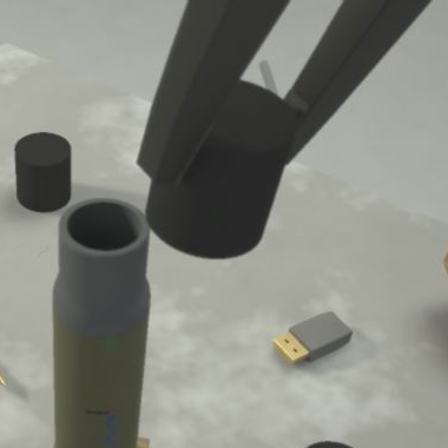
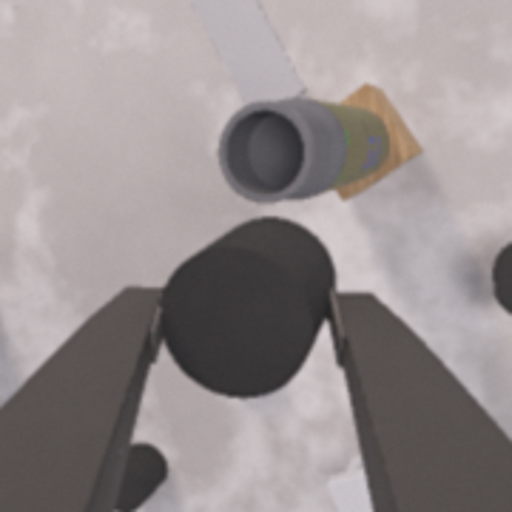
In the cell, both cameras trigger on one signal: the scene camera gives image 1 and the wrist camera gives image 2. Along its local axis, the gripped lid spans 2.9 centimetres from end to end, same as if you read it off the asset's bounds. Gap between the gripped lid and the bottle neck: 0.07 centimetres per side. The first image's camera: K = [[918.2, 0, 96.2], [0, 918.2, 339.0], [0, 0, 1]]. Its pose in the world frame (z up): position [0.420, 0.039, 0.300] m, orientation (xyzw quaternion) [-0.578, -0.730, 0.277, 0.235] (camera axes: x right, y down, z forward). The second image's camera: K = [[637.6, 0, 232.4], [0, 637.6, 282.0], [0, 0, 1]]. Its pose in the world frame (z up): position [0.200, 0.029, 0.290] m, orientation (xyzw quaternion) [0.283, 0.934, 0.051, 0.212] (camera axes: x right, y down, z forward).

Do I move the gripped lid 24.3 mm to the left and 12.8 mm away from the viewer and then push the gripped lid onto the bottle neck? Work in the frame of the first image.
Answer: Not yet. Tilt the gripped lid's tail end 5° to the left, pivoting on its leading end. Then make that move, and guide it straight on.
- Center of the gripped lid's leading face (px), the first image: (204, 219)
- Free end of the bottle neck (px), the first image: (104, 225)
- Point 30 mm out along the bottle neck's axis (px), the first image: (108, 126)
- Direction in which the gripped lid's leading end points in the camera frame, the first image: [-0.11, 0.68, 0.72]
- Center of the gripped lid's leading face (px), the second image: (272, 280)
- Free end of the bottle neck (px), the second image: (264, 153)
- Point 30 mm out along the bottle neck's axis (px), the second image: (213, 158)
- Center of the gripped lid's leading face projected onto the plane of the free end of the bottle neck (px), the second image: (292, 266)
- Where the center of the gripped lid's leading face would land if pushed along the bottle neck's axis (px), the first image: (197, 267)
